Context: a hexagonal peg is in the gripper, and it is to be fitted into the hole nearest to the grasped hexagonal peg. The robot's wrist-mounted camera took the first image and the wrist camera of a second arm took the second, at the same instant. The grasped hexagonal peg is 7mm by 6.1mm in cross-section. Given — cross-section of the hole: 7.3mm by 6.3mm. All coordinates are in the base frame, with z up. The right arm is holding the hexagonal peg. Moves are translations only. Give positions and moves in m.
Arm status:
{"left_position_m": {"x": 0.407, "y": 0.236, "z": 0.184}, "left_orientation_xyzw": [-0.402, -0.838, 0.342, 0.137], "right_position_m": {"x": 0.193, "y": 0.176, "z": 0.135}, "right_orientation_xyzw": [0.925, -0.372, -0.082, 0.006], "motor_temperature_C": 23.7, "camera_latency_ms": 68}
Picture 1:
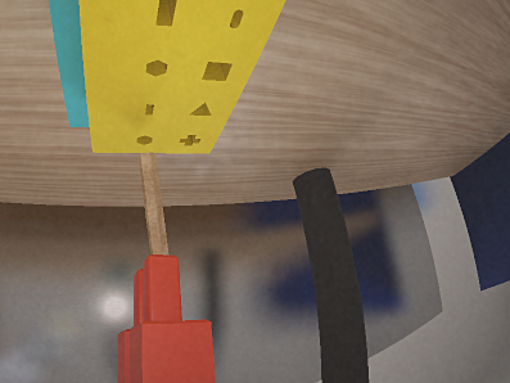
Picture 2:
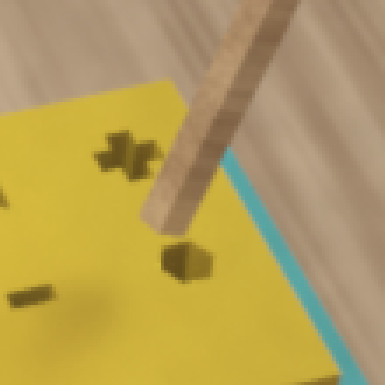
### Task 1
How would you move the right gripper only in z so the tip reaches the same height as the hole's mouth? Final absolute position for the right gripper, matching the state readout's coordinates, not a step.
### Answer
{"x": 0.193, "y": 0.176, "z": 0.126}

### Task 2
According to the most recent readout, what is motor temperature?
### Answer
23.7 C
